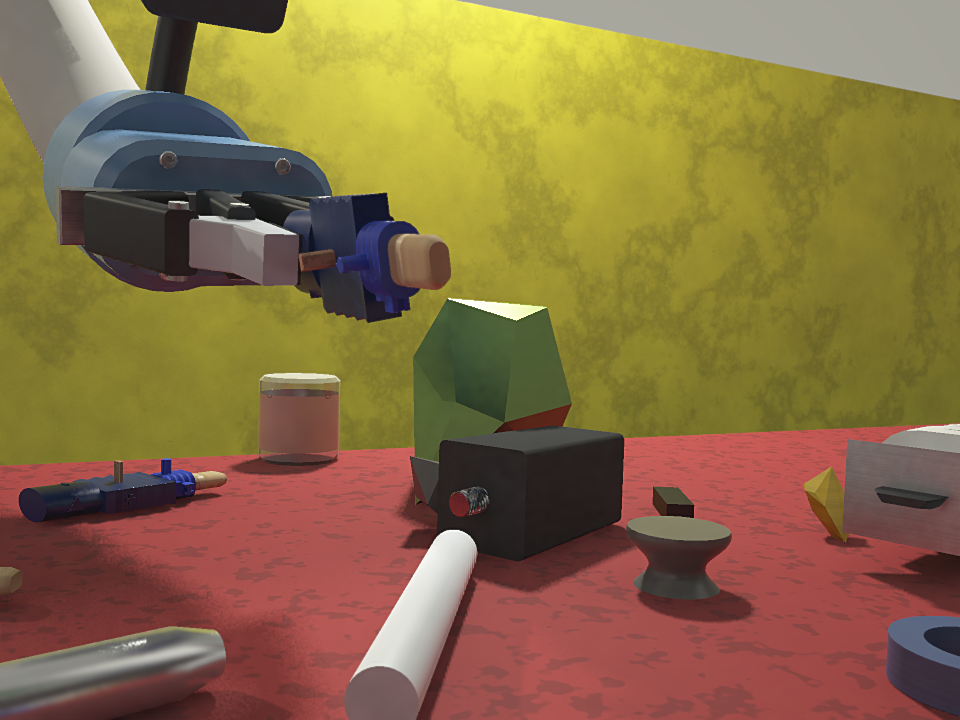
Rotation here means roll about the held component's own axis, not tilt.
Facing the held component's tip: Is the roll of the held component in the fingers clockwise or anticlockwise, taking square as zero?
Anticlockwise
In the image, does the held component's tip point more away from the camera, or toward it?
Toward
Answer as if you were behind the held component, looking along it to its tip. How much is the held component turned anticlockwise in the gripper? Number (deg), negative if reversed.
-8
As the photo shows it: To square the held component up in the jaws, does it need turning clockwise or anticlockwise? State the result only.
Clockwise
